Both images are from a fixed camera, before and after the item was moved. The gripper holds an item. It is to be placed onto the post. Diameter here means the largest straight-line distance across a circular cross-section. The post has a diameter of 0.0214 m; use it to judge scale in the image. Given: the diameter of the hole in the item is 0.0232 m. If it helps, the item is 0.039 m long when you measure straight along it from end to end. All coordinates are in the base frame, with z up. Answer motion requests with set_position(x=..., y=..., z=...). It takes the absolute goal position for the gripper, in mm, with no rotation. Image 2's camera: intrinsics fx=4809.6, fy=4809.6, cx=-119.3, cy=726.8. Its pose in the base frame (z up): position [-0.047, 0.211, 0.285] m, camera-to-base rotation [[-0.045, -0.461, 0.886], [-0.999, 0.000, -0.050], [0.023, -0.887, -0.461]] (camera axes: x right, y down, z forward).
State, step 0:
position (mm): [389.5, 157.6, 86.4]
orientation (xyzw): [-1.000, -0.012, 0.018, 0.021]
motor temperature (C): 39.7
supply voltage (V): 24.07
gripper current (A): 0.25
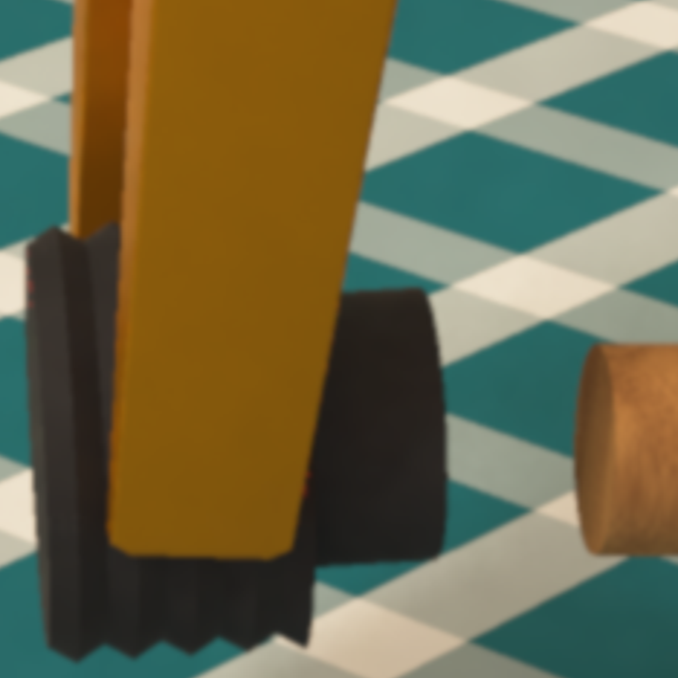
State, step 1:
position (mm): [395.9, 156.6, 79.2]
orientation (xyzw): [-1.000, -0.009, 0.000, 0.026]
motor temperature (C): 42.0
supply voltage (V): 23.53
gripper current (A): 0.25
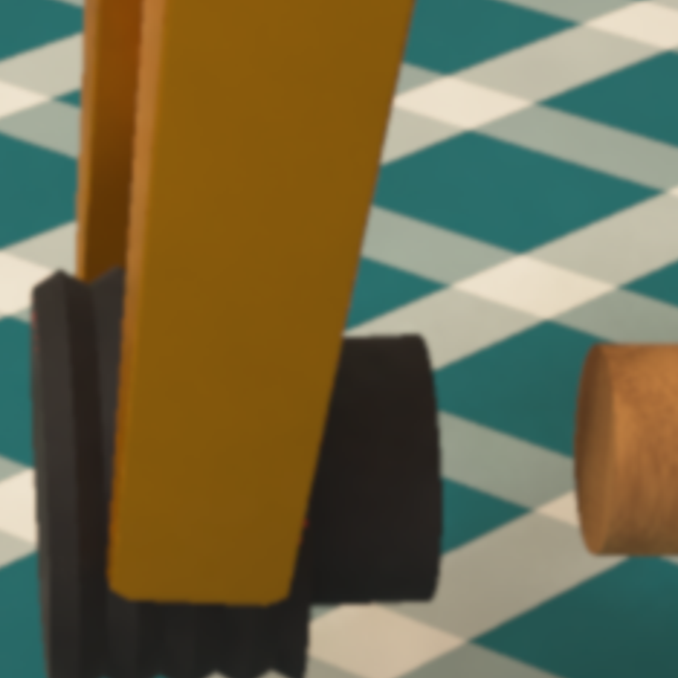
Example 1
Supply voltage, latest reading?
23.53 V
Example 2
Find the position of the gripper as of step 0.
[389.5, 157.6, 86.4]
